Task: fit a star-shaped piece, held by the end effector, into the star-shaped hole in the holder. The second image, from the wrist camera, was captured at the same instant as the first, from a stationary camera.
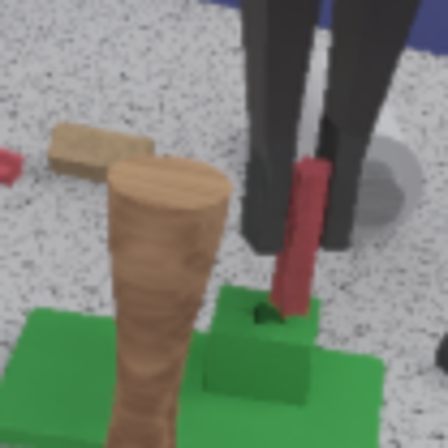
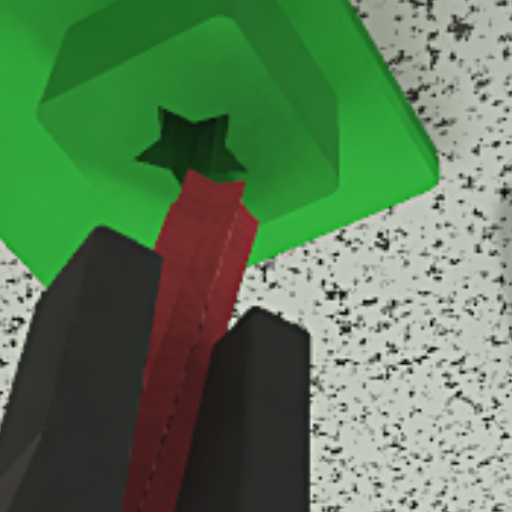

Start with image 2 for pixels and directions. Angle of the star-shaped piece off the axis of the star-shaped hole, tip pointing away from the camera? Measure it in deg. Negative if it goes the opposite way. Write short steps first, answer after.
If it were straight, the star-shaped piece would be seen about 38° from end-on
It's seen about 46° from end-on
Its rear end leans 46 - 38 = 8° farther from the camera, so its tip points closer to the camera
Final answer: -8
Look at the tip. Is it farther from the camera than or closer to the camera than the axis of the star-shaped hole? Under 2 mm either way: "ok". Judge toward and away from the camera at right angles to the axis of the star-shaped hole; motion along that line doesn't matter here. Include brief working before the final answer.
Image 2: tip at [215, 202], star-shaped hole at [191, 150]
Image 1: tip at [291, 306], star-shaped hole at [266, 314]
Let g be the gap along the axis, d the offset away from image 2's camera, and s the offset to the right in image 2
s ≈ 3.6 mm
In image 2 it looks 5.7 mm out along the axis: 0.59 g + 0.81 d - 0.02 s = 5.7
In image 1 it looks 2.8 mm out along the axis: 0.88 g - 0.31 d + 0.36 s = 2.8
Solving: g = 3.4 mm, d = 4.7 mm
Final answer: Farther
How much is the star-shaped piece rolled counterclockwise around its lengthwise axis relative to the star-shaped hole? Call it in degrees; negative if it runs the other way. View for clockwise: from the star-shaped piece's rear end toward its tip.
0
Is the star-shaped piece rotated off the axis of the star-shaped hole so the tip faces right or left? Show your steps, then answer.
Tip at [215, 202]
30 mm back along its center line: [143, 411]
If it were straight, that would be at [192, 395]
The difference has a component of 46.9 px left
At about 10.3 px/mm, that's 46.9 / 10.3 = 4.6 mm
Its rear end leans asin(4.6 / 30) = 9° that way, so its tip points right
Final answer: Right
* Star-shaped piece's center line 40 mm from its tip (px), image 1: [308, 182]
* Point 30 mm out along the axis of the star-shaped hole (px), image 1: [280, 210]
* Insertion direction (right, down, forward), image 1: [-0.12, 0.91, 0.40]
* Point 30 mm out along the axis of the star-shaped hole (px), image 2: [163, 332]
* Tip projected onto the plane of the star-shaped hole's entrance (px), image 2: [217, 185]
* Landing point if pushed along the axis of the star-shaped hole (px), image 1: [289, 317]
